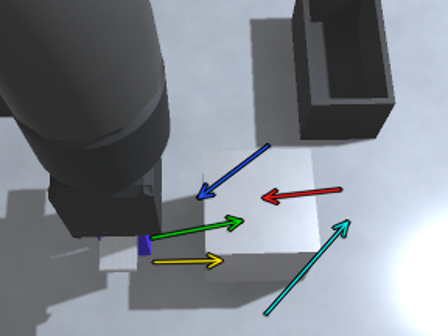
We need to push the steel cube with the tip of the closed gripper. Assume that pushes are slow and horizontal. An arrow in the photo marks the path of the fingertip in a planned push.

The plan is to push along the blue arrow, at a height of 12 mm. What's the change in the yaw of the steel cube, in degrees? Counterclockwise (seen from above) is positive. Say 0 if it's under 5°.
22
